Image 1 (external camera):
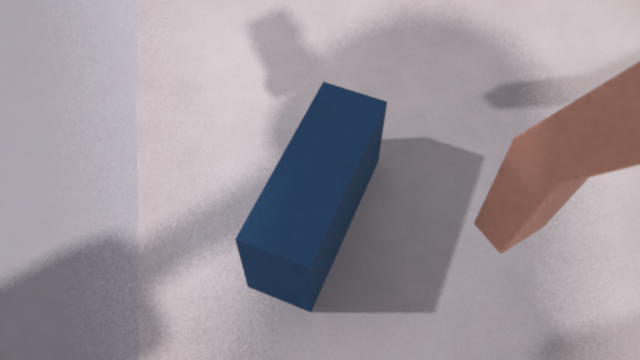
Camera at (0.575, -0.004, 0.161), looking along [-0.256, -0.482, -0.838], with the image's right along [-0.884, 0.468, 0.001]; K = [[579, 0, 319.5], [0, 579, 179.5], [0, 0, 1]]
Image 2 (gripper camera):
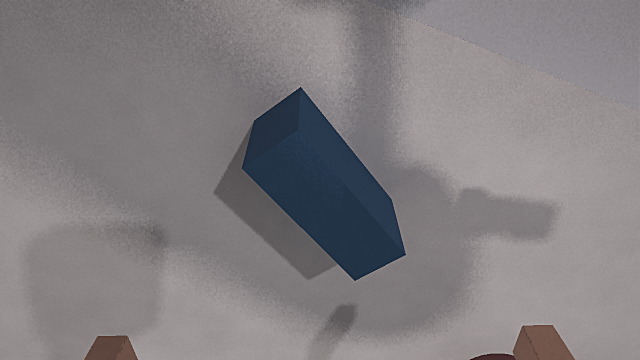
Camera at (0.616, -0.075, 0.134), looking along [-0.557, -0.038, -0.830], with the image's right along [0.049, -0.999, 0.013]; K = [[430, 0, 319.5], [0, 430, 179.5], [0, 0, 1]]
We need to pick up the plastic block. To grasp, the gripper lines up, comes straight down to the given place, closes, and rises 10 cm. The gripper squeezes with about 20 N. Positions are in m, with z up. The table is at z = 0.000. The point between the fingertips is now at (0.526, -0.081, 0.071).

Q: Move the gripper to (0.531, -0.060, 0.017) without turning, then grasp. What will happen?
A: It's held firmly, and lifts cleanly.
